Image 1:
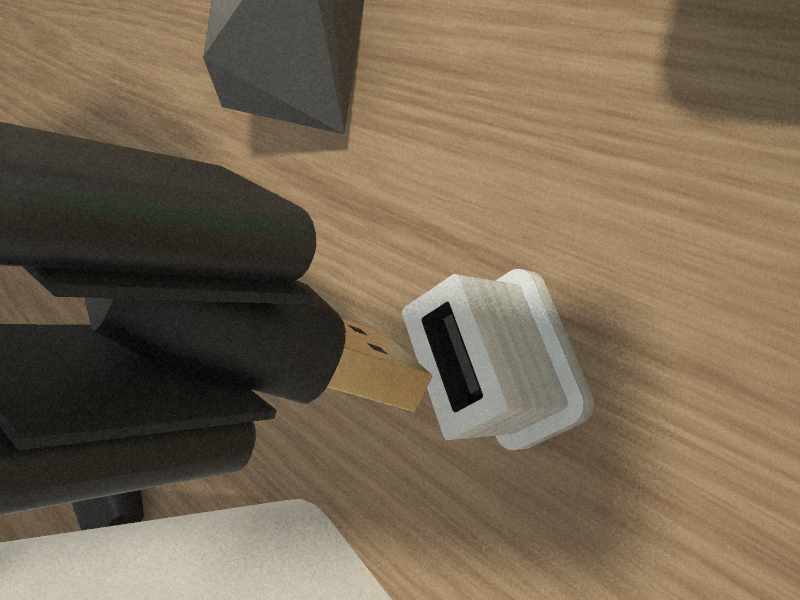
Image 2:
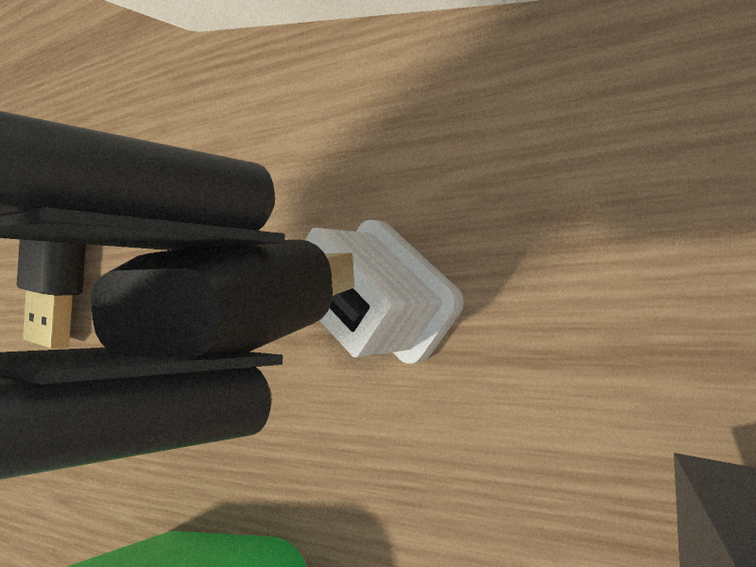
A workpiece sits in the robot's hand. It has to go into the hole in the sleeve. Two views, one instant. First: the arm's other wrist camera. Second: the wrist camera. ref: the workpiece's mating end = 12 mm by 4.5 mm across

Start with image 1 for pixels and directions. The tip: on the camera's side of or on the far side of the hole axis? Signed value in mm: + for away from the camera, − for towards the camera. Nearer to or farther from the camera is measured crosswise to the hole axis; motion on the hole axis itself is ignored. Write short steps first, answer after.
Image 1: tip at [400, 371], hole at [451, 356]
Image 2: tip at [310, 271], hole at [334, 291]
Let g be the gap along the axis, d the offset away from image 1's camera, and s the offset downward in image 1
s ≈ 1.8 mm
In image 1 it looks 5.6 mm out along the axis: 0.62 g + 0.78 d - 0.01 s = 5.6
In image 2 it looks 3.0 mm out along the axis: 0.63 g - 0.7 d + 0.32 s = 3.0
Solving: g = 6.3 mm, d = 2.2 mm
So: 2.2
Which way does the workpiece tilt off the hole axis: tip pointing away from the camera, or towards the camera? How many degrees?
13° towards
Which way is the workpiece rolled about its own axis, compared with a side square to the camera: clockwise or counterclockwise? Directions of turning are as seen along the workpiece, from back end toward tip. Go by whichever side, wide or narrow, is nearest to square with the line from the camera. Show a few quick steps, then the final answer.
Across its tip, its midline runs from [391, 388] to [408, 353]
Square to the camera, that would run from [394, 390] to [406, 351]
So it's rolled about 15° clockwise
So: Clockwise
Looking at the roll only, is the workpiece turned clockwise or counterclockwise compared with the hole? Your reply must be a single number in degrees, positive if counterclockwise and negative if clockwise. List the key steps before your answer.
Across its tip, its midline runs from [391, 388] to [408, 353]
Matched to the hole, that would run from [388, 379] to [412, 362]
So it's rolled about 39° counterclockwise
So: 39
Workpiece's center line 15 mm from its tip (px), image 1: [282, 333]
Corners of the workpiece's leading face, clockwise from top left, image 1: [386, 333], [434, 375], [415, 413], [369, 366]
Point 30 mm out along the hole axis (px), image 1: [234, 348]
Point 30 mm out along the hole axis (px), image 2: [148, 293]
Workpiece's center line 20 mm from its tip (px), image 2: [231, 292]
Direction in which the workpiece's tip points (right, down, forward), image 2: [0.32, -0.12, 0.94]
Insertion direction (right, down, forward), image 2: [0.59, 0.00, 0.81]
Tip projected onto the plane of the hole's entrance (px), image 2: [341, 272]
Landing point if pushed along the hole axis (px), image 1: [435, 371]
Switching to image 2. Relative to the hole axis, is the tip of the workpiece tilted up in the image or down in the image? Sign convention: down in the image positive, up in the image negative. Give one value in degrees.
-7
